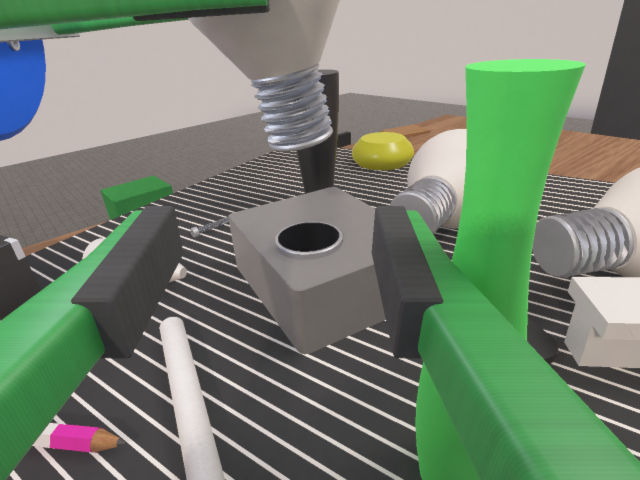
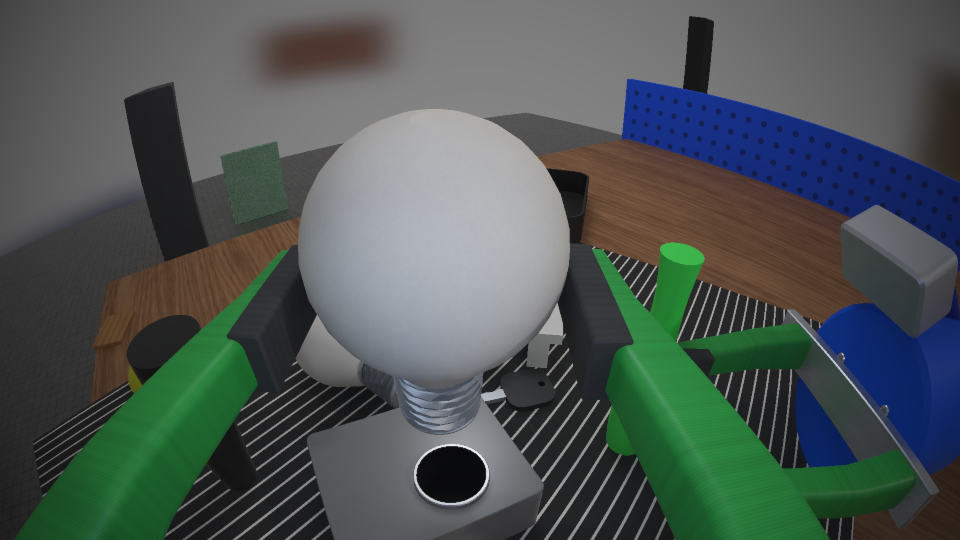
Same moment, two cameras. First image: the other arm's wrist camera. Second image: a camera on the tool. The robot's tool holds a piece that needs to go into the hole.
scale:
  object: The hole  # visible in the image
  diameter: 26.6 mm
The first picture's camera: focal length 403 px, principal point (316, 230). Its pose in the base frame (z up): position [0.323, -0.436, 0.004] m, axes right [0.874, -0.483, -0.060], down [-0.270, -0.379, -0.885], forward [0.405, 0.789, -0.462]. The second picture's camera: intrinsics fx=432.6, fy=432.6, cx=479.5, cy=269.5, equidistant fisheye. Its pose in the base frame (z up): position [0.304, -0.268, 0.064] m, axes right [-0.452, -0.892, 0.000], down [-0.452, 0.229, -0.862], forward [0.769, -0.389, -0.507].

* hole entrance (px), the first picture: (308, 236)
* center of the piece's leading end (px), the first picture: (301, 139)
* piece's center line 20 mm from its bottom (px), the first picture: (288, 86)
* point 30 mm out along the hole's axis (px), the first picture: (303, 169)
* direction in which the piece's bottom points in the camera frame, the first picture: [0.21, 0.84, 0.50]
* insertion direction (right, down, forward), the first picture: [0.06, 0.88, 0.46]
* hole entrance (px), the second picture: (451, 473)
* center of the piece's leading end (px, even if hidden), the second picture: (439, 401)
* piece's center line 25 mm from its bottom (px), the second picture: (437, 350)
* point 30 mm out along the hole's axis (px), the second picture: (447, 424)
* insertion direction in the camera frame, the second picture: [0.00, 0.86, 0.51]
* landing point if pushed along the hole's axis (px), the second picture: (446, 472)
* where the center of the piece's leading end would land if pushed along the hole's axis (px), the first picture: (308, 234)
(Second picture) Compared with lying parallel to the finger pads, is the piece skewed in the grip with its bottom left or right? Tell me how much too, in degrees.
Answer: 3° left
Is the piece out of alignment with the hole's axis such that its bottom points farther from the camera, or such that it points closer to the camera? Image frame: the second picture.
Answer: farther
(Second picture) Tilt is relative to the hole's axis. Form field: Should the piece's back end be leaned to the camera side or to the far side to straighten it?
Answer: The back end should be leaned 9° to the far side.
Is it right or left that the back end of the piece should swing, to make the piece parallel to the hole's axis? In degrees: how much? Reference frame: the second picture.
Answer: 1° left
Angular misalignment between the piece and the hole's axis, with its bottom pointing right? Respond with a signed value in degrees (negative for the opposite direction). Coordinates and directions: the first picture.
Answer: 9
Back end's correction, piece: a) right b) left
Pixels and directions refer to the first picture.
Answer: a
